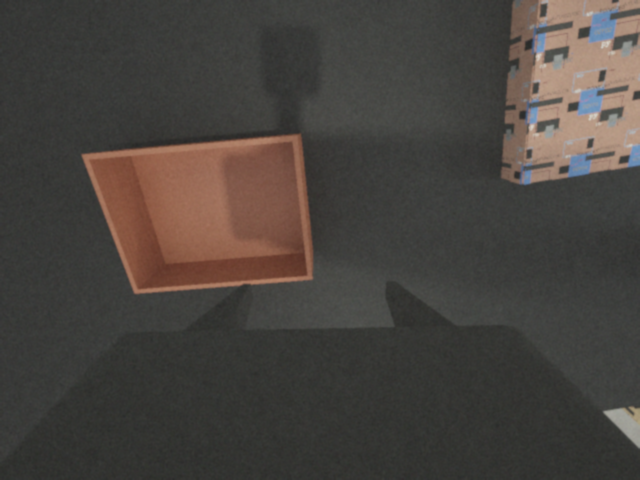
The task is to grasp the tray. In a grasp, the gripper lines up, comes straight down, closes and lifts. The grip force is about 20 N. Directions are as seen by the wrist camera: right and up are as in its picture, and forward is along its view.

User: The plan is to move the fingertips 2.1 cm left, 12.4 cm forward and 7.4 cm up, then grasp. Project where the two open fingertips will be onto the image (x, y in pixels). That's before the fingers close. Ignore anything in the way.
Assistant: [261, 182] and [329, 181]

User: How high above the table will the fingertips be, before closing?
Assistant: 2.5 cm

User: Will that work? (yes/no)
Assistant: yes
